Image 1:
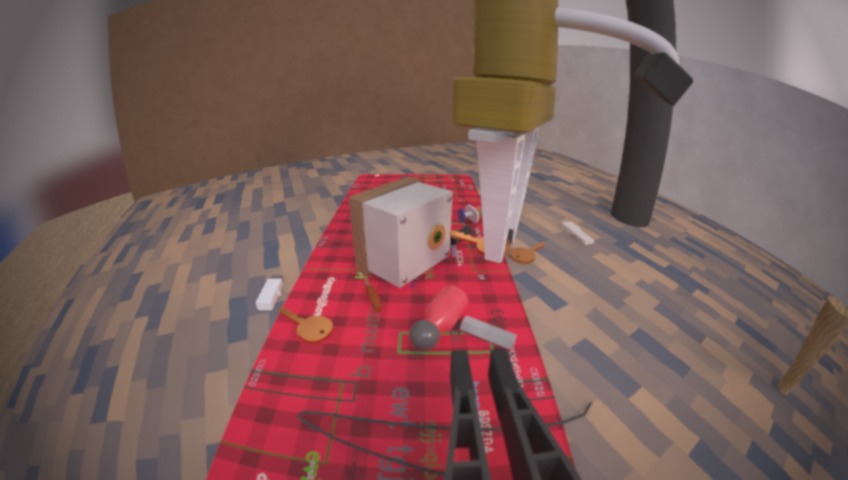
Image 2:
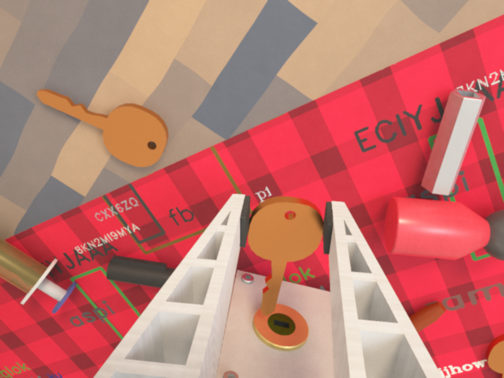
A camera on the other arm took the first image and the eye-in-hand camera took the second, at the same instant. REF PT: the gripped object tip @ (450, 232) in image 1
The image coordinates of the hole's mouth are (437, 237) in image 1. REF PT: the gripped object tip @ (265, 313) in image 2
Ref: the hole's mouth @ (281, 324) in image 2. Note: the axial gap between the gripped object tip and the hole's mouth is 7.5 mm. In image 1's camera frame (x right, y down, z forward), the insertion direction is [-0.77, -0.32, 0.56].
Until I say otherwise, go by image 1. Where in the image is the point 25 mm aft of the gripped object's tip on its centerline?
(474, 240)
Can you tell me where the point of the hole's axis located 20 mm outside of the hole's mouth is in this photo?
(455, 244)
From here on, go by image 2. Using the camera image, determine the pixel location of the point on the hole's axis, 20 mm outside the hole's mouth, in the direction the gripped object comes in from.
(293, 289)
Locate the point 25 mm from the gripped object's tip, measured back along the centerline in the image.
(276, 268)
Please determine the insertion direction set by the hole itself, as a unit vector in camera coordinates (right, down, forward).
[-0.21, 0.84, 0.50]
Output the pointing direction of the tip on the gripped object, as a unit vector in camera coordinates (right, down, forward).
[-0.15, 0.83, 0.53]
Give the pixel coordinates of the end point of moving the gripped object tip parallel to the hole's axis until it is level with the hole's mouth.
(261, 325)
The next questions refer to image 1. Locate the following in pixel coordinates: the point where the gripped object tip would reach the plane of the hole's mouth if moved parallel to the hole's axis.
(443, 230)
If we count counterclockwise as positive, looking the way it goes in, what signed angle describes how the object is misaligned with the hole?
9.0°
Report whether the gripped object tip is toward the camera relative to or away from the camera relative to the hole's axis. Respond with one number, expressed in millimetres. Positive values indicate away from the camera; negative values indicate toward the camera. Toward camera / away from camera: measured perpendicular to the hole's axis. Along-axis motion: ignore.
5
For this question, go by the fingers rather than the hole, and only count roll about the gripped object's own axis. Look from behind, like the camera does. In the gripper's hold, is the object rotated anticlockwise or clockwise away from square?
It's rotated anticlockwise by 8.7 degrees.
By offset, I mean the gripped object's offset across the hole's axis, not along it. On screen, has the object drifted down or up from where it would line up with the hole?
Up
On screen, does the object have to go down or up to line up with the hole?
Down
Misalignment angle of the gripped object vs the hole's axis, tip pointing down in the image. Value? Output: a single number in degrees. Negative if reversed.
3.5
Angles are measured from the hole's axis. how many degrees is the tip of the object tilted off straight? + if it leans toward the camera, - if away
+1.7°
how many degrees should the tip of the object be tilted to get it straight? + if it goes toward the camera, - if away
-1.7°
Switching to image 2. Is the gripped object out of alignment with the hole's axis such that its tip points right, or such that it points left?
Right
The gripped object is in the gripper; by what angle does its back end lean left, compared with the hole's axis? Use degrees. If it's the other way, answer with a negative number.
2.9
